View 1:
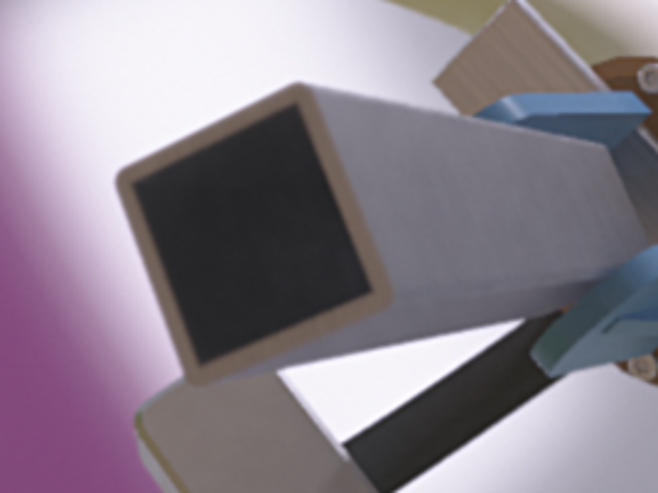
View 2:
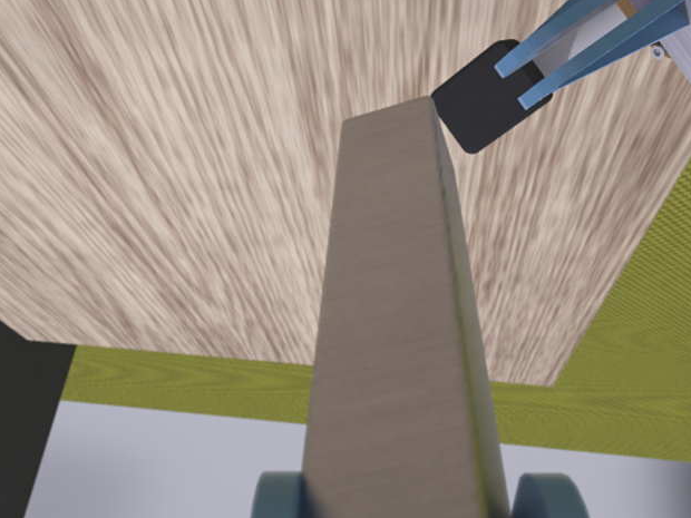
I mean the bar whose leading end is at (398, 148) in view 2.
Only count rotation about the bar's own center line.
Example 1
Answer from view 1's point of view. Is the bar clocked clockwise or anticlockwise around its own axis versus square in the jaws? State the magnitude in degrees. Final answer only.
Clockwise, 19 degrees
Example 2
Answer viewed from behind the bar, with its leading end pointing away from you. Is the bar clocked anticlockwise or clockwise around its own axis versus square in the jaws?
Anticlockwise
